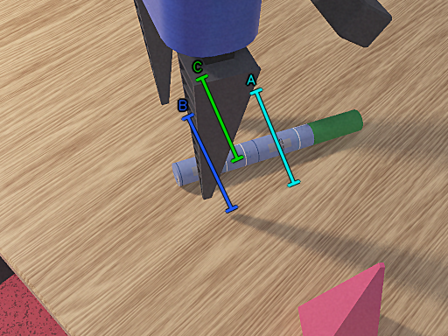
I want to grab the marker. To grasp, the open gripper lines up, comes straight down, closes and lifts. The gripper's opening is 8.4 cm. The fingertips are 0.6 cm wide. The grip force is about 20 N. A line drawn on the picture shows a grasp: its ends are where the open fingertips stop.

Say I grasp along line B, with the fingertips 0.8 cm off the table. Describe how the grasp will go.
It's held firmly, and lifts cleanly.
